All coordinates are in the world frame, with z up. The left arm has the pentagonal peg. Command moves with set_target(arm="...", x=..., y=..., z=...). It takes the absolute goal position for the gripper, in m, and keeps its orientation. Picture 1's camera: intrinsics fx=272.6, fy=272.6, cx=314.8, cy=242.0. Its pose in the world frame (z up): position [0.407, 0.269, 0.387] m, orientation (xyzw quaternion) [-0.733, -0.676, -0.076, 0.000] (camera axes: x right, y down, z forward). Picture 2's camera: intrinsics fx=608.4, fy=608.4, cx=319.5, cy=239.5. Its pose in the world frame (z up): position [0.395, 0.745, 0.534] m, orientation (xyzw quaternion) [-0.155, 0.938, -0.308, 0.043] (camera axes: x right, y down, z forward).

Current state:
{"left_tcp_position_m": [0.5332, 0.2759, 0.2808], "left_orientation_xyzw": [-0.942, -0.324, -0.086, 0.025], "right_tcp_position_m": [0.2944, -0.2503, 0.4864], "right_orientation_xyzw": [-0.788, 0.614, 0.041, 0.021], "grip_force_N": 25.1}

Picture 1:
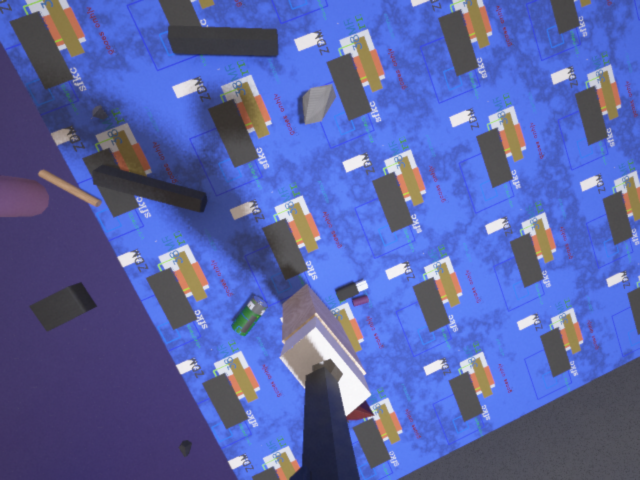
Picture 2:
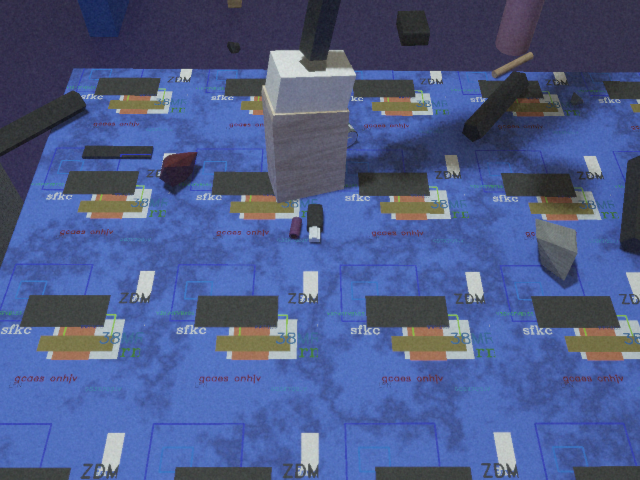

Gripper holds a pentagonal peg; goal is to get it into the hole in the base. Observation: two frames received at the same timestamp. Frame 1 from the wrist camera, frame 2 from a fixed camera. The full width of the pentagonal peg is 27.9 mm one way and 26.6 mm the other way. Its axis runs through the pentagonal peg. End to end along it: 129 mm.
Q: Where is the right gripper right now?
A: [0.2944, -0.2503, 0.4864]
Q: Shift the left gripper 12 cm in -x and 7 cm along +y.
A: set_target(arm="left", x=0.4132, y=0.3459, z=0.2808)
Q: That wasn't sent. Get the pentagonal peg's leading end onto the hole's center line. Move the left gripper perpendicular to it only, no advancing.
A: set_target(arm="left", x=0.5299, y=0.2812, z=0.2809)
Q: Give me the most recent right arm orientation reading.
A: [-0.788, 0.614, 0.041, 0.021]
